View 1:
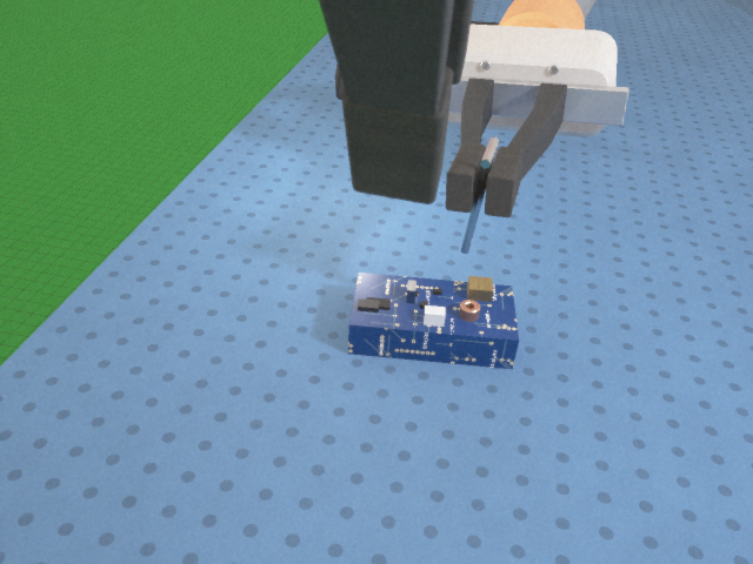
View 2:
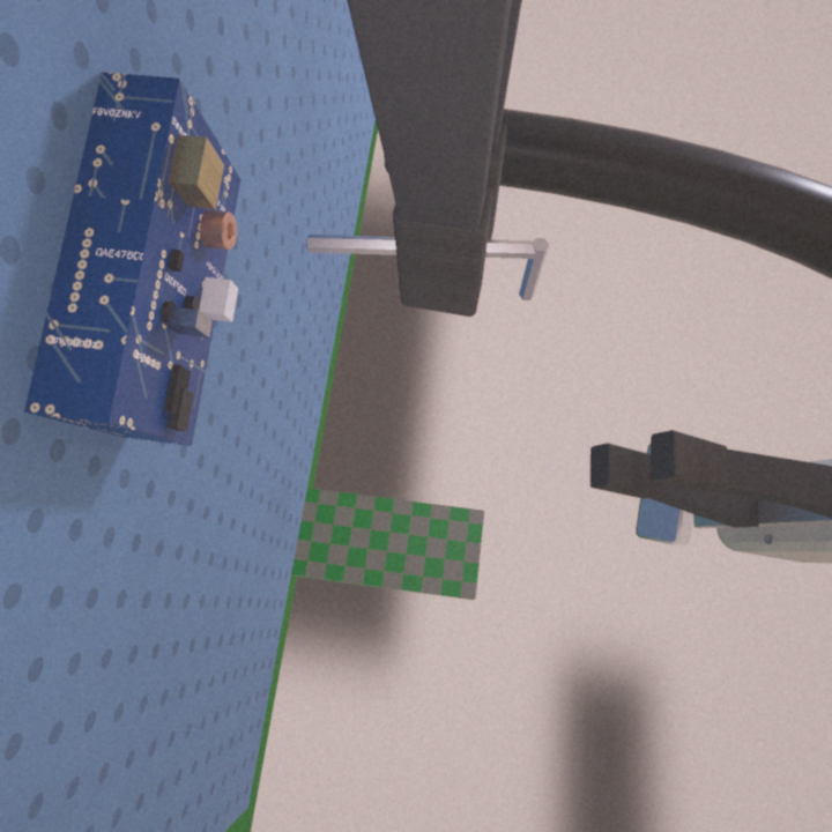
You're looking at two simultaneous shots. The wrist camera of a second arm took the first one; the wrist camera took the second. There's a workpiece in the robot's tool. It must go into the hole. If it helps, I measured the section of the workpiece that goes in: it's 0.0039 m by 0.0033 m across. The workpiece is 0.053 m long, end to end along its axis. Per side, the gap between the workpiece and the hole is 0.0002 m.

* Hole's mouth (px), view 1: [470, 305]
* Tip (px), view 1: [464, 251]
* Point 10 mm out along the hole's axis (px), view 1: [473, 286]
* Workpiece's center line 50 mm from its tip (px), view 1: [492, 145]
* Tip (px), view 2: [307, 243]
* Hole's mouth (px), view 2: [230, 231]
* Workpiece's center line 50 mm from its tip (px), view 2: [535, 249]
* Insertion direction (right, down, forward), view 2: [-0.99, -0.12, 0.07]
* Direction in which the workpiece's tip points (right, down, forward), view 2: [-1.00, -0.04, 0.03]
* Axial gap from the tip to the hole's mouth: 21.5 mm
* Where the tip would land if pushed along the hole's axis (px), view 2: [213, 234]
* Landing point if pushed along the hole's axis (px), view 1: [458, 292]
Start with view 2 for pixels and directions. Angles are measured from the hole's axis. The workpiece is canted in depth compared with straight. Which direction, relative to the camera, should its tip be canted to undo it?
Away from the camera
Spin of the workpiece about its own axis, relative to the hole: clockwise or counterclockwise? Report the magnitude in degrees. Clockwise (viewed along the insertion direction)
Unclear from this view: probably between 22° clockwise and 8° counterclockwise. A closer look or another angle would help.
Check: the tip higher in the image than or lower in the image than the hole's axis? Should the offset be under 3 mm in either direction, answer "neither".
neither
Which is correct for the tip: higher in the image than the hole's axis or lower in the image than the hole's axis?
Lower
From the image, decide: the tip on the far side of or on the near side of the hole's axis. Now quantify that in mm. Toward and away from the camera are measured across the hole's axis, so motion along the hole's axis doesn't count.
Near side, 10.1 mm
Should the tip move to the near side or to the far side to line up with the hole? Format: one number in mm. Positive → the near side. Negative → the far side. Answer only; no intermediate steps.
-10.1
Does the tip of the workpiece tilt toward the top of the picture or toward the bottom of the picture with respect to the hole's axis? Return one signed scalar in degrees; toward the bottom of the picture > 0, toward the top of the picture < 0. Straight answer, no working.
4
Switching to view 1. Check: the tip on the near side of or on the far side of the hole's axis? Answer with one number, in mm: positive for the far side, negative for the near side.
8.2
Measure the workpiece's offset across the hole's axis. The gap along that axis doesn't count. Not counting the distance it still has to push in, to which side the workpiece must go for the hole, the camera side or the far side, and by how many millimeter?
To the camera side, 8.2 mm.
